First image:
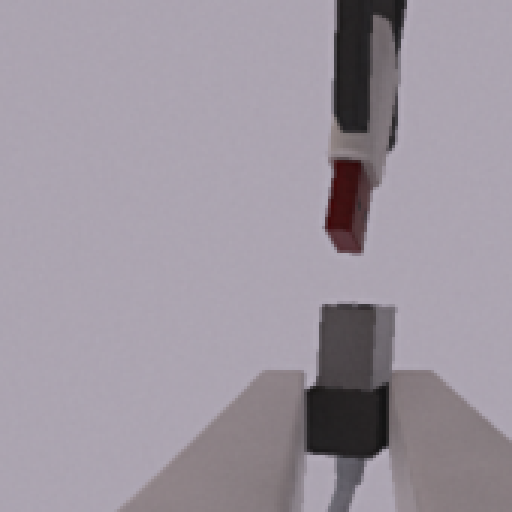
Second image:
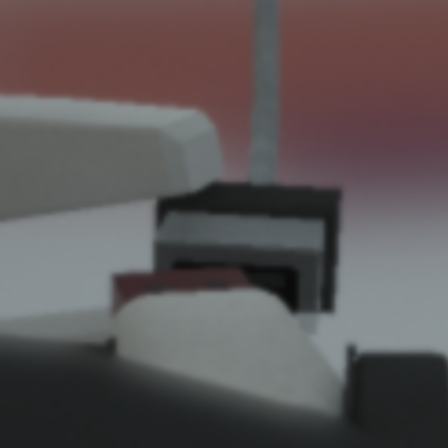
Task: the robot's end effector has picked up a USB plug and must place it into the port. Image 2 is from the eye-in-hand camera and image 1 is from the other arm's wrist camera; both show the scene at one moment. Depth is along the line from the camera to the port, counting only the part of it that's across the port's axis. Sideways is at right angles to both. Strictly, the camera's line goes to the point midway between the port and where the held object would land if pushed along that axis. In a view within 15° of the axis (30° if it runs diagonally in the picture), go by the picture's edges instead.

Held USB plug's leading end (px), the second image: (175,292)
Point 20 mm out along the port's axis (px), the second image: (215,348)
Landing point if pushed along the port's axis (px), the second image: (187,265)

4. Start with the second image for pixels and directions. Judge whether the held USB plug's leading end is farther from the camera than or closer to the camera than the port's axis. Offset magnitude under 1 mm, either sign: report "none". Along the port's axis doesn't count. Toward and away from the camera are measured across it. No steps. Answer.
none
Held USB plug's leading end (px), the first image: (344,242)
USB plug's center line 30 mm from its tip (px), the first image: (370,71)
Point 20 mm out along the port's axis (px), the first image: (366,183)
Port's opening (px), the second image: (234,289)
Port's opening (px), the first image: (359,305)
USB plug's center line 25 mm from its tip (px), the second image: (230,383)

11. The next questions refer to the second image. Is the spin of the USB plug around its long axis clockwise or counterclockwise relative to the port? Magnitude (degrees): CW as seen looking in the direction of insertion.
Counterclockwise, 1°

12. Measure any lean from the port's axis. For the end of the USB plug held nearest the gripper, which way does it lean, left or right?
right

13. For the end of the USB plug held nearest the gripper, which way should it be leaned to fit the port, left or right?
left
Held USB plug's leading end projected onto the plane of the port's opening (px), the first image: (340,304)

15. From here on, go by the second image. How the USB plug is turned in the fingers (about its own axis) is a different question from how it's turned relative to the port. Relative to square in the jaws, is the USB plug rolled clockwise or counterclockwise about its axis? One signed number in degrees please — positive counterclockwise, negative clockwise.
0

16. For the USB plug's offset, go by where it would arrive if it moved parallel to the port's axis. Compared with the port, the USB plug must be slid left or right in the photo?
Right

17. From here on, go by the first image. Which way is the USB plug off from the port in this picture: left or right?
left

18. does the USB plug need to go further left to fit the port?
no

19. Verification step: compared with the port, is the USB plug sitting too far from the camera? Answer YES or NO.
NO

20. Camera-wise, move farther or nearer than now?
Farther
